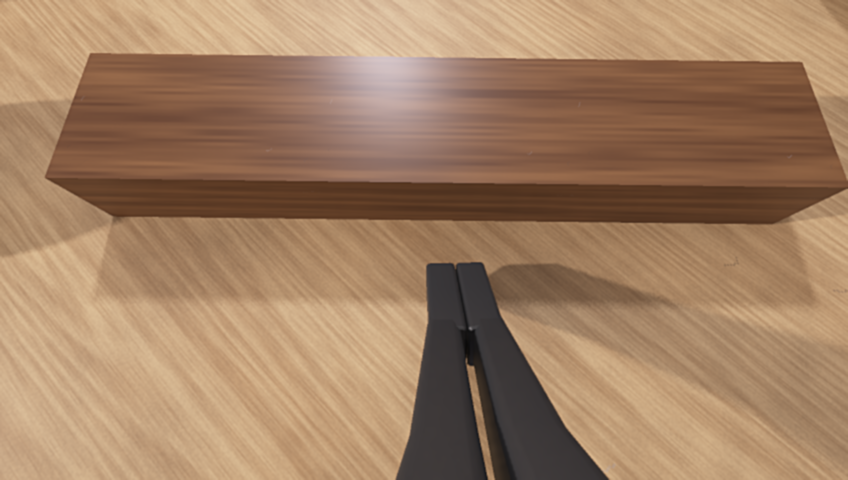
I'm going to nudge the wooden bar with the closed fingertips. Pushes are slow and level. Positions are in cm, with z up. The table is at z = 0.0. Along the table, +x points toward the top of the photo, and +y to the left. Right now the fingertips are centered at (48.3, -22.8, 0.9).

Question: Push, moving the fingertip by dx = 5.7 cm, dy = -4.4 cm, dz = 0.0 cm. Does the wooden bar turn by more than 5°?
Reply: Yes.
